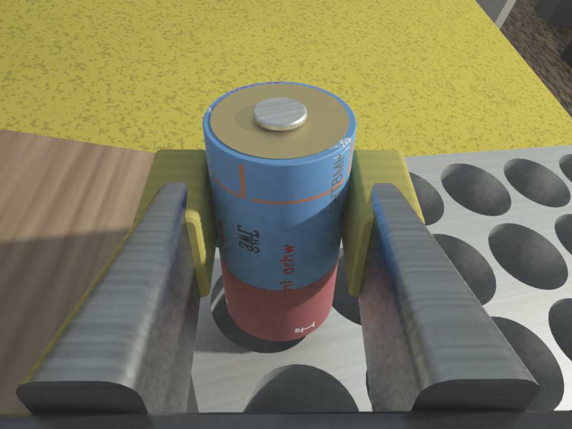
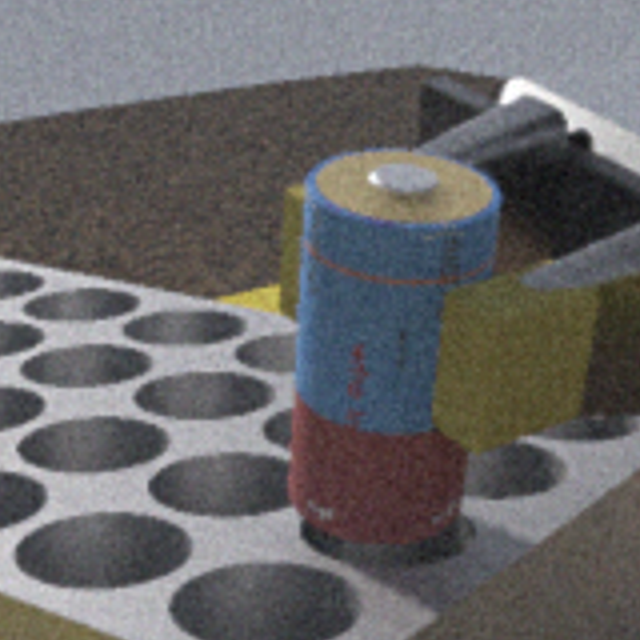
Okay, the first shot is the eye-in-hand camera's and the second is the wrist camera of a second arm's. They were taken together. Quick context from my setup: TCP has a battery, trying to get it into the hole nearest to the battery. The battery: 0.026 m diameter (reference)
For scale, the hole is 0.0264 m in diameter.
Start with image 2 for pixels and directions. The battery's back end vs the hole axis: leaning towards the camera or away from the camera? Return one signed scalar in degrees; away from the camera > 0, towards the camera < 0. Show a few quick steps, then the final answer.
If it were straight, the battery would be seen about 67° from end-on
It's seen about 55° from end-on
Its back end leans 67 - 55 = 12° towards the camera, so its tip points away from the camera
Final answer: -12

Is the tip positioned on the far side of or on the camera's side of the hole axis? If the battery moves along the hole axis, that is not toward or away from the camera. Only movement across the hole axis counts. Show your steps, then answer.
Image 2: tip at x=375, y=494, hole at x=387, y=529
Image 1: tip at x=279, y=294, hole at x=263, y=303
Let g be the gap along the axis, d the offset away from image 2's camera, and s the offset to the right in image 2
s ≈ -1.9 mm
In image 2 it looks 5.1 mm out along the axis: 0.91 g + 0.42 d = 5.1
In image 1 it looks 3.0 mm across the axis (right is positive): 0.91 d - 0.41 s = 3.0
Solving: g = 4.5 mm, d = 2.4 mm
Final answer: Far side

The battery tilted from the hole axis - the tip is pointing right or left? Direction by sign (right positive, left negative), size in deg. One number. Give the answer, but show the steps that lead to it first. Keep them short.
Tip at x=375, y=494
50 mm back along its center line: x=404, y=185
If it were straight, that would be at x=379, y=162
The difference has a component of 24.8 px right
At about 7.4 px/mm, that's 24.8 / 7.4 = 3.4 mm
Its back end leans asin(3.4 / 50) = 4° that way, so its tip points left
Final answer: -4

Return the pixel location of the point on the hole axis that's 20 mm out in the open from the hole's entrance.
x=390, y=402

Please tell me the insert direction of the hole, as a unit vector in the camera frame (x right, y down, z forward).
[0.00, 0.91, 0.41]

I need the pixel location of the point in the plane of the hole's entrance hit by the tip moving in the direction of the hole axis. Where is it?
x=374, y=522

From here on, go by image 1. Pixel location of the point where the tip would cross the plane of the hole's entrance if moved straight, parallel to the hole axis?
x=275, y=304
